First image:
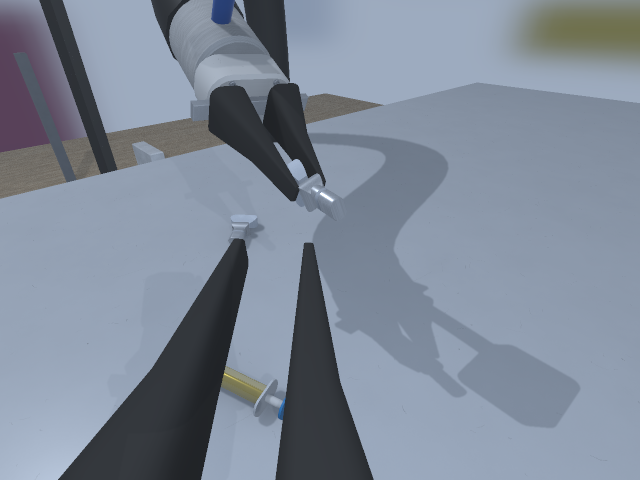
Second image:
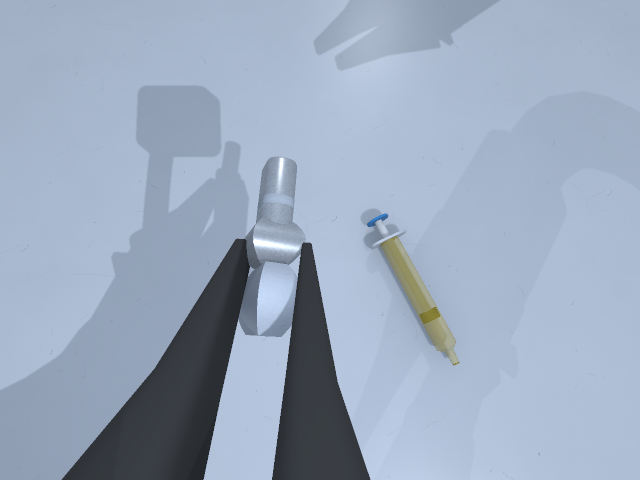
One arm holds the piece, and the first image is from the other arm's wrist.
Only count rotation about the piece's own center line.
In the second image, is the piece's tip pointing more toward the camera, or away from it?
away
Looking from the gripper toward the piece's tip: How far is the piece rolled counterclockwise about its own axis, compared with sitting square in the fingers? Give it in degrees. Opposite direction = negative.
-23
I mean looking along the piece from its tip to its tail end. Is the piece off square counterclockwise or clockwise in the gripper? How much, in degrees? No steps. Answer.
23 deg counterclockwise
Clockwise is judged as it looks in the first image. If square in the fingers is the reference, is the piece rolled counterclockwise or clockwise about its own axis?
counterclockwise
